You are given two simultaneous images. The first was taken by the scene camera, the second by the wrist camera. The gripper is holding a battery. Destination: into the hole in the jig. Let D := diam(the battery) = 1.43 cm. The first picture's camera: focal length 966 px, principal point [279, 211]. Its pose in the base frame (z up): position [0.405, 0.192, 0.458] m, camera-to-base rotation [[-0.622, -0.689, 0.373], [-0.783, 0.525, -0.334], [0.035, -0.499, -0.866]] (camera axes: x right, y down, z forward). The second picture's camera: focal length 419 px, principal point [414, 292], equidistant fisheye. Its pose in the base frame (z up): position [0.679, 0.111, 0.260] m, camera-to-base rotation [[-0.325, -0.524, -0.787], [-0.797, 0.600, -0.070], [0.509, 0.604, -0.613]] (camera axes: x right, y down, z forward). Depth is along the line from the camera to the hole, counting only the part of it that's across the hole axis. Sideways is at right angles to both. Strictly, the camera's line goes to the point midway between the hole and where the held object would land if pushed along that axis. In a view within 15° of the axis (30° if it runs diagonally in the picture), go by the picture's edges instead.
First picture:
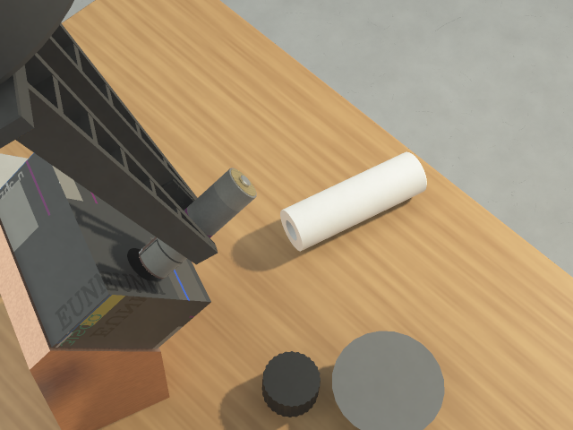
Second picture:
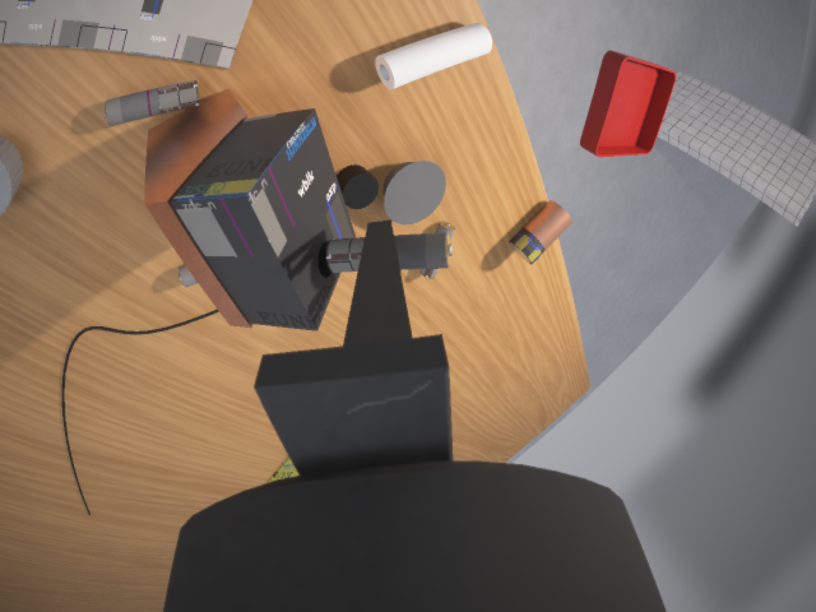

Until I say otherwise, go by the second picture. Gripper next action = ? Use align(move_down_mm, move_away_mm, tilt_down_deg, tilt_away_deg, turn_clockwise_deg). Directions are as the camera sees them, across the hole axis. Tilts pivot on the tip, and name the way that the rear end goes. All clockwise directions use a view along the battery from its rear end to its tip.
align(1.6, -2.7, 5, -2, 0)
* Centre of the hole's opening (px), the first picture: [143, 264]
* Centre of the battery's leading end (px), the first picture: [152, 264]
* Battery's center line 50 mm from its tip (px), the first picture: [243, 182]
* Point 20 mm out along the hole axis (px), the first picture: [177, 233]
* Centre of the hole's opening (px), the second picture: [326, 259]
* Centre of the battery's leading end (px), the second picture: [332, 256]
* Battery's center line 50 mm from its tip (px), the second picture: [448, 250]
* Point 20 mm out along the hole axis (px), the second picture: [370, 261]
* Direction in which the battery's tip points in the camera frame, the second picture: [-0.98, 0.03, 0.21]
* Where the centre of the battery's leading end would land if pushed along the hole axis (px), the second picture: [329, 256]
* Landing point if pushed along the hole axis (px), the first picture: [149, 266]
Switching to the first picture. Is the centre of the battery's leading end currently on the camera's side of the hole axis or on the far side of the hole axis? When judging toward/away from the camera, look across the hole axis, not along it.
Far side
